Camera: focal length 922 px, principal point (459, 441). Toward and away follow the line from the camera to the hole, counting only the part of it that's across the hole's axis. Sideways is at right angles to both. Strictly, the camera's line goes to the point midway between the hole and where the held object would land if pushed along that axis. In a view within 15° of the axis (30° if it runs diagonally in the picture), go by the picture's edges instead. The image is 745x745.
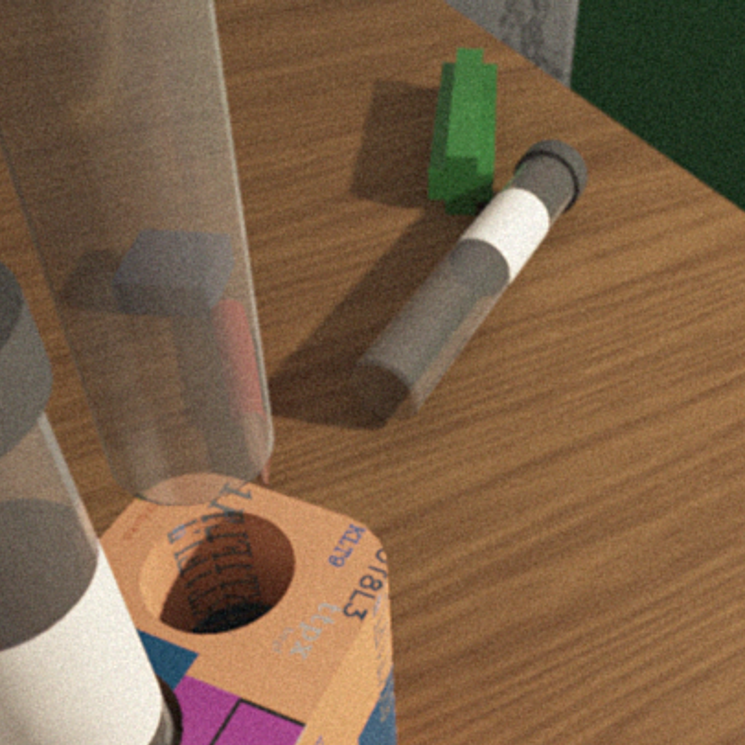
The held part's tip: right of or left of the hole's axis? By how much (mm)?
right, 0.8 mm

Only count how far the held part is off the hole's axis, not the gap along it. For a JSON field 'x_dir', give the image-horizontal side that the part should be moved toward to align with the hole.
left

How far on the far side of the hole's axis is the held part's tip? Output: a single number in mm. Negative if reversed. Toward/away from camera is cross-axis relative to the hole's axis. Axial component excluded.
-6.4

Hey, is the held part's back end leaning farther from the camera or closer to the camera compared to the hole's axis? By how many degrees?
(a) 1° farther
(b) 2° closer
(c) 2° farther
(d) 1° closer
b

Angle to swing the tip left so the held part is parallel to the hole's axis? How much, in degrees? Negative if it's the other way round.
-1
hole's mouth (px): (218, 569)
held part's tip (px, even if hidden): (192, 448)
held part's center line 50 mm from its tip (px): (97, 45)
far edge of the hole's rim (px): (204, 514)
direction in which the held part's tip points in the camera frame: [-0.05, 0.68, 0.73]
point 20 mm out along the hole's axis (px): (194, 482)
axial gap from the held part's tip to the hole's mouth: 32.5 mm
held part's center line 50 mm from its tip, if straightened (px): (83, 39)
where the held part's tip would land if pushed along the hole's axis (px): (233, 600)
